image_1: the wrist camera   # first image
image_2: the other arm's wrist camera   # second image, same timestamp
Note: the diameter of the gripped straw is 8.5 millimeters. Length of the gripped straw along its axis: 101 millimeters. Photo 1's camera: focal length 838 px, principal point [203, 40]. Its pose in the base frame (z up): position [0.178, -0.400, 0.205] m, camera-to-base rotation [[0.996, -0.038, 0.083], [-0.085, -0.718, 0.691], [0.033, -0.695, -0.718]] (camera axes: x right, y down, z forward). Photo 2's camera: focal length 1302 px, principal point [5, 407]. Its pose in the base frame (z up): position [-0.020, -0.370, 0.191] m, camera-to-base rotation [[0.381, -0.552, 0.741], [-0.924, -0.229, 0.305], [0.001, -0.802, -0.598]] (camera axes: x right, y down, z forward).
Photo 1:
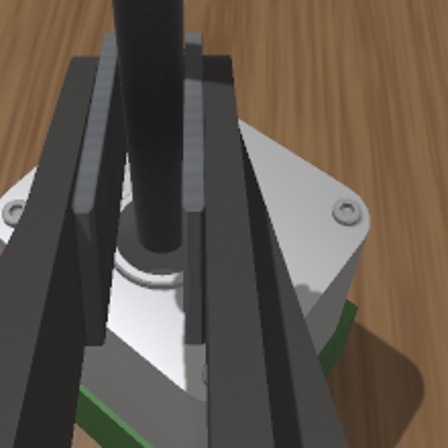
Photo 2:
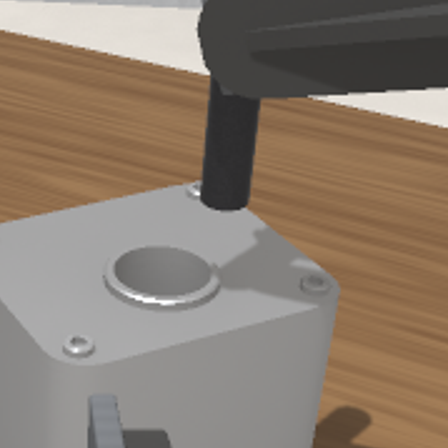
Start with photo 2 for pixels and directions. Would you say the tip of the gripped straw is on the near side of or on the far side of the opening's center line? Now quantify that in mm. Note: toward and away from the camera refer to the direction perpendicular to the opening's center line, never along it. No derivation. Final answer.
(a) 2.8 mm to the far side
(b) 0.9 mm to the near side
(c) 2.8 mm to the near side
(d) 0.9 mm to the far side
c

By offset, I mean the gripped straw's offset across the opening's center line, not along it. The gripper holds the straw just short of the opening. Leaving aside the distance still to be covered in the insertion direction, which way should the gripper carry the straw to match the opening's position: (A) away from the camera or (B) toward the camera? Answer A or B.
A

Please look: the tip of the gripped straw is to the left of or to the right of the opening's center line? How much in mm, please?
9.6 mm right

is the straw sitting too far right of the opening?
yes
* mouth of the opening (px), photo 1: [162, 231]
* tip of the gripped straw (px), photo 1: [162, 230]
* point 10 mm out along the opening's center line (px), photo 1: [162, 201]
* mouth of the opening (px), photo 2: [162, 270]
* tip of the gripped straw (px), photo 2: [224, 199]
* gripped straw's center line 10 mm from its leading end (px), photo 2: [229, 146]
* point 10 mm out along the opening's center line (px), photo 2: [166, 222]
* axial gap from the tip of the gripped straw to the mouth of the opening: 16.8 mm
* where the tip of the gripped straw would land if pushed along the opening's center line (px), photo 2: [214, 282]
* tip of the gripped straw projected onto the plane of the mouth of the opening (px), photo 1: [162, 280]

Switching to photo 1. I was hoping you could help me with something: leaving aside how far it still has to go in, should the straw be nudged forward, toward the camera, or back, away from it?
back

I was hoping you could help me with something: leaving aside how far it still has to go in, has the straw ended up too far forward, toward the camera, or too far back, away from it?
forward
